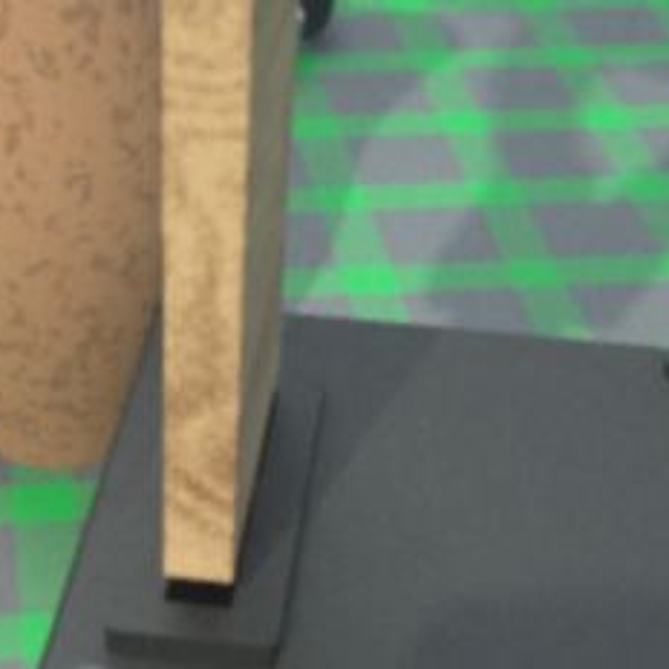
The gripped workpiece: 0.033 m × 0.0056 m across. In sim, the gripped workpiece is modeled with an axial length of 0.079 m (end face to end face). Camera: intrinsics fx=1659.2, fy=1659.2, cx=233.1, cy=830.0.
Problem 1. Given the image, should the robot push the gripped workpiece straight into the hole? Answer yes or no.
Yes. It's lined up and straight, so guide it straight in.
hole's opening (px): (224, 488)
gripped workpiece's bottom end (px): (225, 465)
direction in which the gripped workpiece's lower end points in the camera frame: [-0.03, 0.68, 0.74]
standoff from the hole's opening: 2.6 mm
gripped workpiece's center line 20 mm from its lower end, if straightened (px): (230, 257)
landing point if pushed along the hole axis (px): (225, 489)
